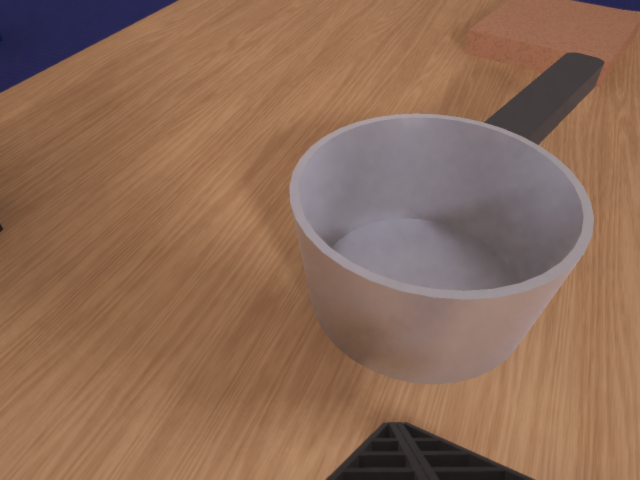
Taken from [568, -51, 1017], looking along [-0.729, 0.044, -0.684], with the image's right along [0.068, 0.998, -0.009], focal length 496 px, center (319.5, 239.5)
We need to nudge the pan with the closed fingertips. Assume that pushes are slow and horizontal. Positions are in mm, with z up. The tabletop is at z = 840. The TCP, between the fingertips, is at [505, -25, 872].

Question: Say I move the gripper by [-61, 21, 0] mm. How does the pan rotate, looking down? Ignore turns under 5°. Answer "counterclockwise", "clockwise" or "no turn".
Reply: no turn

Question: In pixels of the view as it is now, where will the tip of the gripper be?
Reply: [419, 289]

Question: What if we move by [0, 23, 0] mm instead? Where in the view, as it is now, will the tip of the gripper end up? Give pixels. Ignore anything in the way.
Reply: [471, 443]

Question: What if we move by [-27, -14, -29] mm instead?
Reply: [338, 413]
